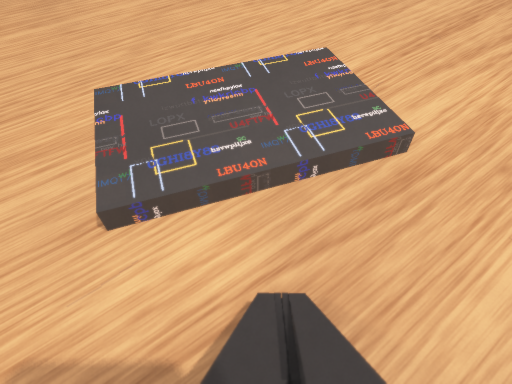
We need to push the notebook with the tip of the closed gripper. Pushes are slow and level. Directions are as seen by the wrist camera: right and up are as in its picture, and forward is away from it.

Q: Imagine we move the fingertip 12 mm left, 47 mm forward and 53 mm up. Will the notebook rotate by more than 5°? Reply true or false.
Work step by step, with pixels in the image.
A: The push goes from (280, 306) to (246, 154).
In the image, it goes mostly up.
The center of mass is at (241, 118).
The push's line passes through the center of mass.
Pushing up, through the center of mass, slides it with almost no turn.
Answer: false
